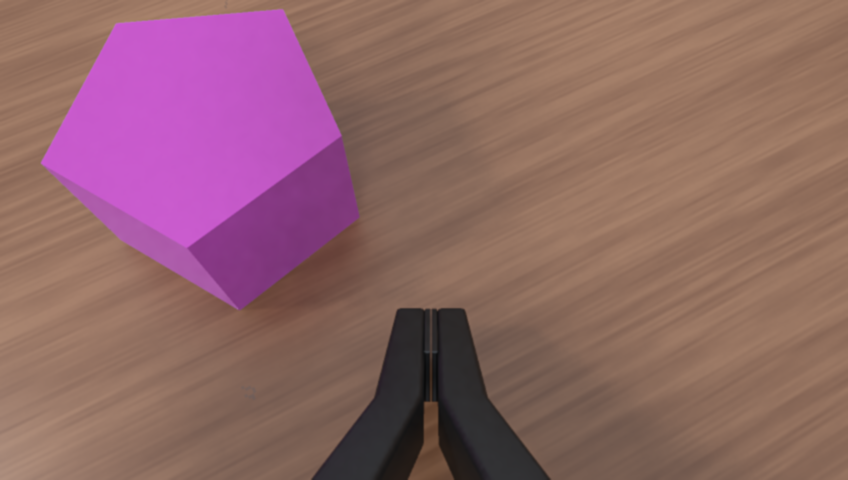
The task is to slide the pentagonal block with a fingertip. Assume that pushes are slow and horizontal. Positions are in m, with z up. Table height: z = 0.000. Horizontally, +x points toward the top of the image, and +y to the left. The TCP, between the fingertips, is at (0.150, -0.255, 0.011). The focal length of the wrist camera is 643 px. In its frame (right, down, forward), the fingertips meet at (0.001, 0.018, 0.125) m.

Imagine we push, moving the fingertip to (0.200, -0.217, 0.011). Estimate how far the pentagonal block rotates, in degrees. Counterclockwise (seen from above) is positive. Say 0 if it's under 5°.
37

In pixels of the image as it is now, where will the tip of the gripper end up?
(266, 118)

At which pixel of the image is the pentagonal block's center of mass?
(220, 157)

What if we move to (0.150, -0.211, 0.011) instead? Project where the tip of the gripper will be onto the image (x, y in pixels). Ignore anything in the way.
(210, 332)

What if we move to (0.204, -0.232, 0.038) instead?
(310, 19)

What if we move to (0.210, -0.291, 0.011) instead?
(588, 81)
